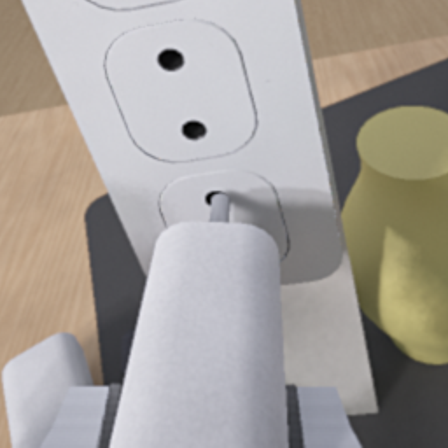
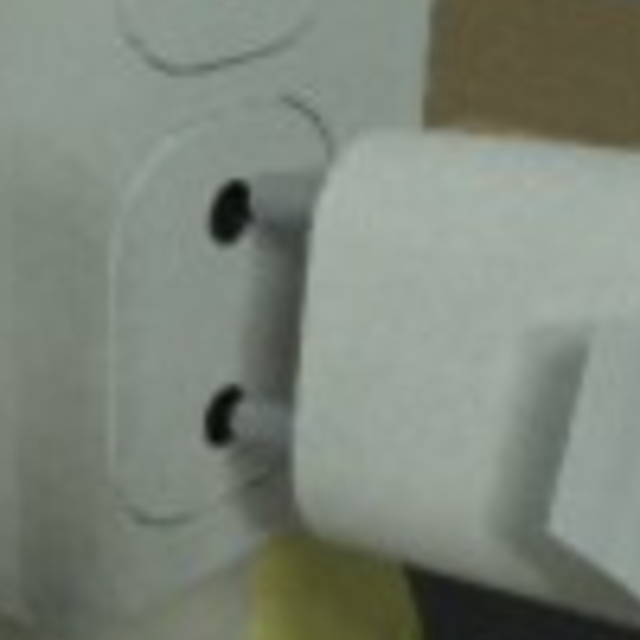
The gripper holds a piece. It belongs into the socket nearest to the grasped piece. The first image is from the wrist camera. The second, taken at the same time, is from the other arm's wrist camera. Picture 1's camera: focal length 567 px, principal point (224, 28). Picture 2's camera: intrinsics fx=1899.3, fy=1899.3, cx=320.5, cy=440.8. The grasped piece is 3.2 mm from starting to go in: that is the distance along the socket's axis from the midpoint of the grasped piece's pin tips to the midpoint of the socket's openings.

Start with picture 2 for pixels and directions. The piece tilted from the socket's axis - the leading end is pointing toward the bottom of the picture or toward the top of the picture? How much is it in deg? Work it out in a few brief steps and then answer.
Leading end at (252, 308)
30 mm back along its center line: (554, 364)
If it were straight, that would be at (550, 414)
The difference has a component of 47.5 px toward the top of the picture
At about 13.15 px/mm, that's 47.5 / 13.15 = 3.6 mm
Its rear end leans asin(3.6 / 30) = 7° that way, so its leading end points toward the bottom of the picture
So: 7 degrees down
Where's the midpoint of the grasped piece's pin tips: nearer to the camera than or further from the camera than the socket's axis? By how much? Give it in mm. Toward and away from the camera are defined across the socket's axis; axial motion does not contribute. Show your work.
Picture 2: leading end at (252, 308), socket at (228, 317)
Picture 1: leading end at (221, 231), socket at (225, 226)
Let g be the gap along the axis, d the offset away from picture 2's camera, and s the offset downward in picture 2
s ≈ -1.4 mm
In picture 2 it looks 1.7 mm out along the axis: 0.8 g + 0.6 d = 1.7
In picture 1 it looks -1.0 mm across the axis (right is positive): 0.97 d - 0.23 s = -1.0
Solving: g = 3.1 mm, d = -1.4 mm
So: 1.4 mm nearer
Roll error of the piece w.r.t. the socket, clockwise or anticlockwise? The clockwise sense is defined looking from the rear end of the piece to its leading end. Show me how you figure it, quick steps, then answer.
Across its leading end, its midline runs from (241, 441) to (263, 171)
Matched to the socket, that would run from (261, 435) to (243, 175)
So it's rolled about 13° clockwise
So: Clockwise
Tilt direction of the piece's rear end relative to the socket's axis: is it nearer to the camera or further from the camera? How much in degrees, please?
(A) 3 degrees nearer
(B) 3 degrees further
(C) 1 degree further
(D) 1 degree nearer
A
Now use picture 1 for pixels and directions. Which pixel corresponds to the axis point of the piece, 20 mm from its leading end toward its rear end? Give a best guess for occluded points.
(215, 298)
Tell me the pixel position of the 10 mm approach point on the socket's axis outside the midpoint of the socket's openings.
(224, 260)
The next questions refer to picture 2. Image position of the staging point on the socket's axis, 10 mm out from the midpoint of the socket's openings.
(318, 349)
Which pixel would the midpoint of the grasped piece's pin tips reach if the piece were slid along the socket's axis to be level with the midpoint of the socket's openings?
(224, 298)
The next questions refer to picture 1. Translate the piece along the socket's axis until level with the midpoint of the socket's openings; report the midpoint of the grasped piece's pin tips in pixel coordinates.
(221, 221)
